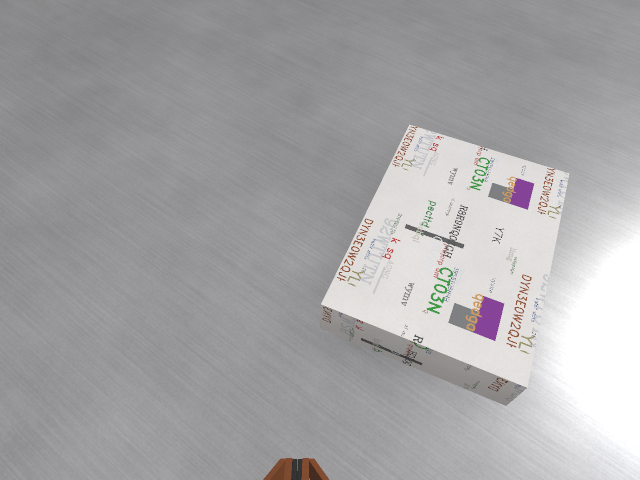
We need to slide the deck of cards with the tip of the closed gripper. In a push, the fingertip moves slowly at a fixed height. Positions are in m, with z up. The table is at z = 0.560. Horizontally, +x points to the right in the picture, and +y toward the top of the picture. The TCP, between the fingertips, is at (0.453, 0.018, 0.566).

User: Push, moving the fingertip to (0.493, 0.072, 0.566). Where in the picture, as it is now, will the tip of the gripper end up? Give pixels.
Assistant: (411, 303)

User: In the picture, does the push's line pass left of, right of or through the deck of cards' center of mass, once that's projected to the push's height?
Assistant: Through it

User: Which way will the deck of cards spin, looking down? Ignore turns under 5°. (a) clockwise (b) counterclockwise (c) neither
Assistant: c

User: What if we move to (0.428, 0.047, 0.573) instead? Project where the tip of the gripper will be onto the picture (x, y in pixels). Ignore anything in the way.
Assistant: (222, 360)

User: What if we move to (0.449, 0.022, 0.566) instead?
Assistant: (286, 448)
